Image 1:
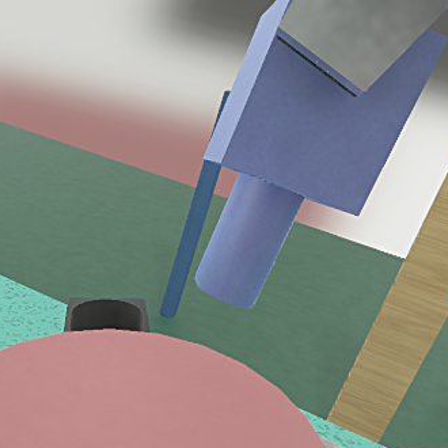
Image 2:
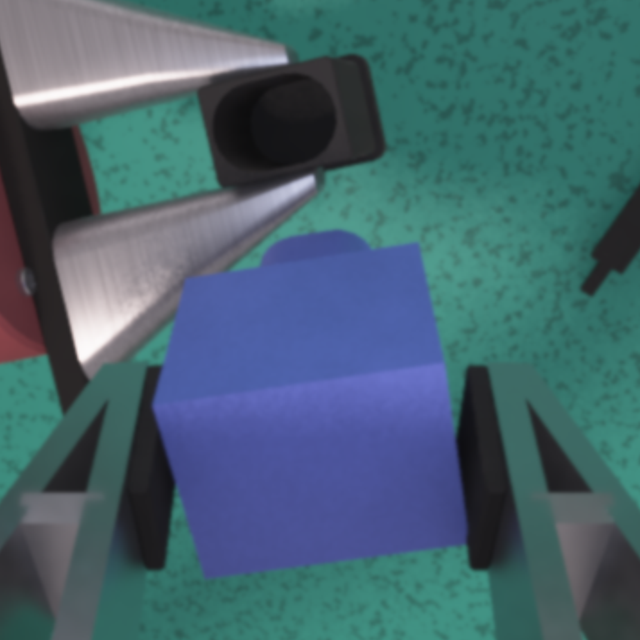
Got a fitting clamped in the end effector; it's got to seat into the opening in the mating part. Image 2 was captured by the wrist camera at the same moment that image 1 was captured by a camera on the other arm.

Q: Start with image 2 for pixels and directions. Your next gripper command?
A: Tilt the fitting's tail end 11.5° to the left and 17.5° toward the top of the picture, pivoting on its leading end. Roll it 4.9° anticlockwise, as seen from its tail end. Shift the fitting 8.4 mm to the left and 22.3 mm toward the top of the picture. Then push it straight in.
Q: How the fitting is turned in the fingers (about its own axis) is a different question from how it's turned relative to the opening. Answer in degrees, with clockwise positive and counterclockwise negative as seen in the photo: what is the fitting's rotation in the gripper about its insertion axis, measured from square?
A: -9.9°
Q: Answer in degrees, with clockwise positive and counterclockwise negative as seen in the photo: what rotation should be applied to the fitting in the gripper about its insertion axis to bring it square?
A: +9.9°
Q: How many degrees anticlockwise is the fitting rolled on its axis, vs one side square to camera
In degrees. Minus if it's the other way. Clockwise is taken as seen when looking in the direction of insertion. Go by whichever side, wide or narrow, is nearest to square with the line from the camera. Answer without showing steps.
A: 9.9
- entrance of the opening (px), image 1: (106, 319)
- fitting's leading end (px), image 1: (222, 292)
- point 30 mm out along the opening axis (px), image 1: (109, 170)
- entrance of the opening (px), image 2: (273, 123)
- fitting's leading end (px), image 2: (317, 265)
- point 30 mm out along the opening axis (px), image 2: (216, 127)
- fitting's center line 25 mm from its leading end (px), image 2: (317, 348)
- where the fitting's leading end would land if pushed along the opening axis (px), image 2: (323, 260)
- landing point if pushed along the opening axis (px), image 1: (219, 314)
